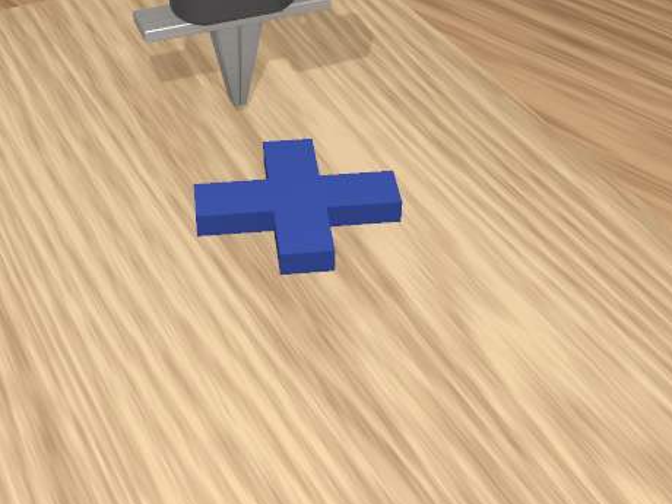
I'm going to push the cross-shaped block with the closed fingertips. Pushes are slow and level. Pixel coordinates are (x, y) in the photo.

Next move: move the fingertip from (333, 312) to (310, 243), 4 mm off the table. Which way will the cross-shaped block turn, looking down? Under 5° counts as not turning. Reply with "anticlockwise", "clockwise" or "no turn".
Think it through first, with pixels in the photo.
In the photo, it goes mostly up.
The center of mass is at (297, 202).
The push's line passes through the center of mass.
Pushing up, through the center of mass, slides it with almost no turn.
Answer: no turn
